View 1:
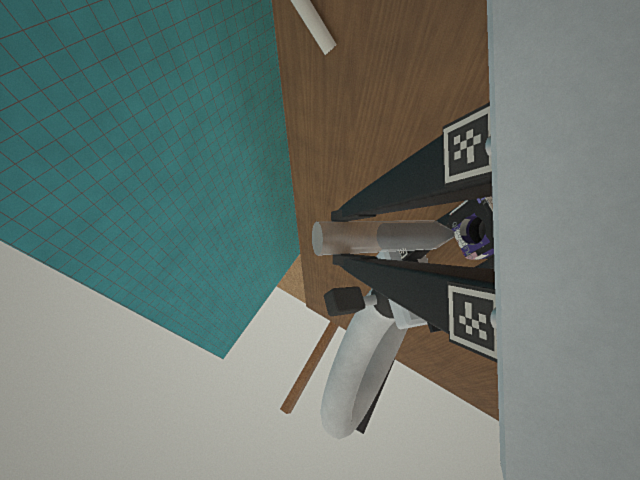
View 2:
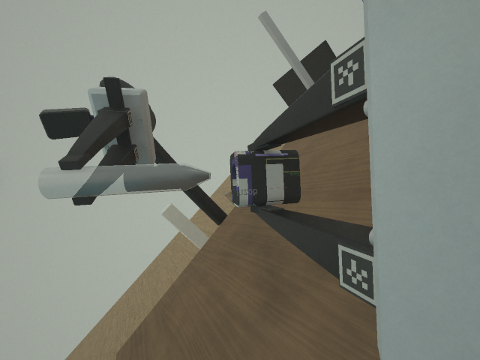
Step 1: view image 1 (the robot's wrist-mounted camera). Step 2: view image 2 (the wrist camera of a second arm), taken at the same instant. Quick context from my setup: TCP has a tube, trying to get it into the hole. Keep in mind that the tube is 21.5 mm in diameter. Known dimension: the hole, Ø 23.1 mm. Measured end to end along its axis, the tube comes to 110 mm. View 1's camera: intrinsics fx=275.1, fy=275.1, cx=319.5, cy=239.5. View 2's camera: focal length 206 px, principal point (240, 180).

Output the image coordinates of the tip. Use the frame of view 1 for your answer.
(452, 234)
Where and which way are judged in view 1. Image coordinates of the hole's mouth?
(471, 230)
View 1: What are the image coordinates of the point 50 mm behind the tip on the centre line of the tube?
(397, 235)
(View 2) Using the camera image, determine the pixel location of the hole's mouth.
(234, 177)
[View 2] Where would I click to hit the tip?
(210, 175)
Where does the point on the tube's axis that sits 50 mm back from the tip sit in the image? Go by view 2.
(143, 178)
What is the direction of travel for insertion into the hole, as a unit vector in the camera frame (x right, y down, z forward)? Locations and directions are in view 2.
[0.98, -0.05, 0.19]
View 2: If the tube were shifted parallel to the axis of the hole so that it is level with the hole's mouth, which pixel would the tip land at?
(234, 174)
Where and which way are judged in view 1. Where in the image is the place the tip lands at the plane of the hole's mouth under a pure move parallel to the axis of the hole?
(471, 233)
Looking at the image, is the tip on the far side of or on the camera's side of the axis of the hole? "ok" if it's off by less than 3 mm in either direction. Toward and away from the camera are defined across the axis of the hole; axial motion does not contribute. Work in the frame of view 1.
ok
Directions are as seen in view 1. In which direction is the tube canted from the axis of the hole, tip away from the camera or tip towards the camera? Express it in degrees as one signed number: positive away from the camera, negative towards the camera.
-2.5
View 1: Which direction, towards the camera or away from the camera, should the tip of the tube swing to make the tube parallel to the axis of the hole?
Away
